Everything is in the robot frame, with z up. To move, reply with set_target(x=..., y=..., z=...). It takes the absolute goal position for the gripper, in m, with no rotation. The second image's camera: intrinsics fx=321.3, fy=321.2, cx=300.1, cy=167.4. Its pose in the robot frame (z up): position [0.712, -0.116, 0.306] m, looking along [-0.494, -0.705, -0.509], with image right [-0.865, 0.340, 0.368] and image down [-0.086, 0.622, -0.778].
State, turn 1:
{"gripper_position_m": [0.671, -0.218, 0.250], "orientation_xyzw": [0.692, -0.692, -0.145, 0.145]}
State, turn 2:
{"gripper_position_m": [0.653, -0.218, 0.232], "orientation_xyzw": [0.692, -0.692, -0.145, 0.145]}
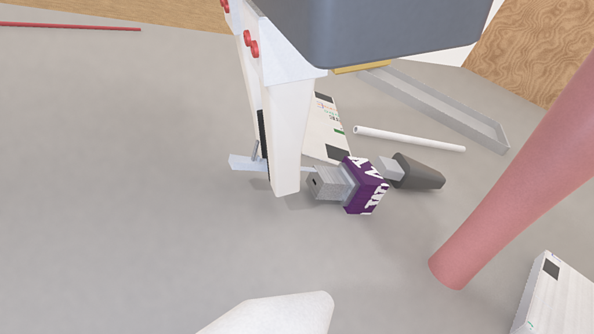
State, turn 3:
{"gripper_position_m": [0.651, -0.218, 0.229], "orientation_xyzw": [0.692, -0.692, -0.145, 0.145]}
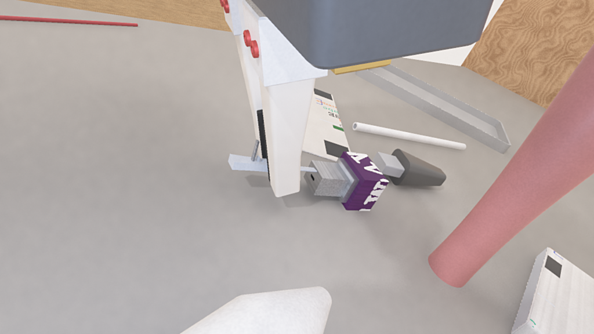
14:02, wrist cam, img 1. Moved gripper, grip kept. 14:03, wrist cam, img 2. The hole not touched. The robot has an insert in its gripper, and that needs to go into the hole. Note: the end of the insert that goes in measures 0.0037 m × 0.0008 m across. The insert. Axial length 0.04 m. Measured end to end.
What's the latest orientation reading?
[0.692, -0.692, -0.145, 0.145]
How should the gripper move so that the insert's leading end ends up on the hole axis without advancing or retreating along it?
set_target(x=0.651, y=-0.217, z=0.225)
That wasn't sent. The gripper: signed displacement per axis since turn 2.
[-0.002, 0.000, -0.003]
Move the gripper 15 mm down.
set_target(x=0.651, y=-0.218, z=0.214)
